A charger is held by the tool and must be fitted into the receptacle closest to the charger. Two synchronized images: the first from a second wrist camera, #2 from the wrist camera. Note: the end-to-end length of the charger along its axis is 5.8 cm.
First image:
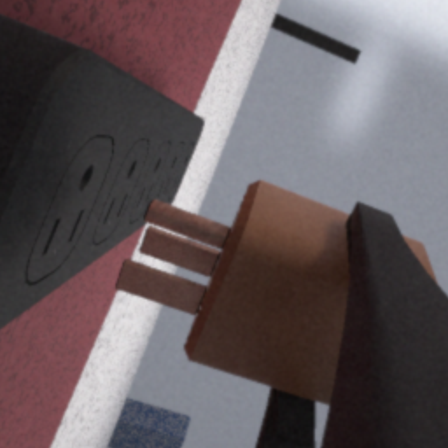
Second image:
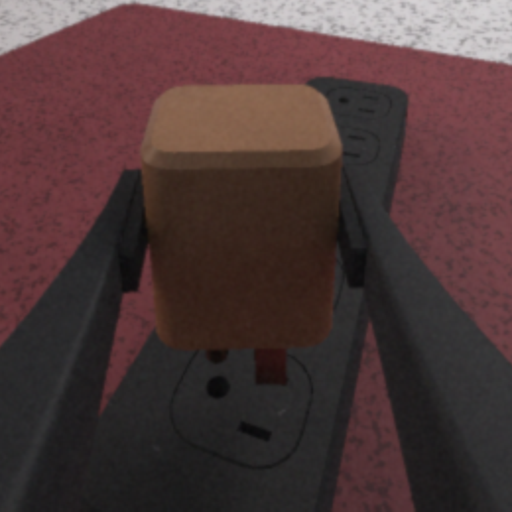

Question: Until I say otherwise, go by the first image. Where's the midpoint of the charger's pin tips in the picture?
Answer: (139, 234)
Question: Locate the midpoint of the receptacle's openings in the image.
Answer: (74, 206)
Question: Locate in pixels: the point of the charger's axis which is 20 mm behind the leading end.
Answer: (235, 268)
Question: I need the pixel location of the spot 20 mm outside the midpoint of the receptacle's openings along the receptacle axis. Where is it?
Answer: (174, 241)
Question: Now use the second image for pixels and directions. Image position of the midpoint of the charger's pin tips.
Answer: (244, 354)
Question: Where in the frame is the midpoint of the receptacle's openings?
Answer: (242, 395)
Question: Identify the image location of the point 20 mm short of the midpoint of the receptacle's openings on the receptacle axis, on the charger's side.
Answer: (240, 328)
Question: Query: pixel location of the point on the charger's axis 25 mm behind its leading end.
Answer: (243, 262)
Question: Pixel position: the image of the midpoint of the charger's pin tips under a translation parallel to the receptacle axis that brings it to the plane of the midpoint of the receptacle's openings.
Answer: (245, 398)
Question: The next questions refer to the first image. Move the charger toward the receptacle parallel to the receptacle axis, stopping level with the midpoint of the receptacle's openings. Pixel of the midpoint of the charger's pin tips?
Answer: (72, 210)
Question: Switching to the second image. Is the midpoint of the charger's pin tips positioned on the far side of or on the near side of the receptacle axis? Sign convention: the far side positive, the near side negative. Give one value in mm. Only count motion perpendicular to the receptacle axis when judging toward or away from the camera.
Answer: -0.6
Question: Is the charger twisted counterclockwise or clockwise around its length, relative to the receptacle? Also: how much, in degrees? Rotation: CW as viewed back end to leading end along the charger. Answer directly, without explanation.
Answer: 21° counterclockwise
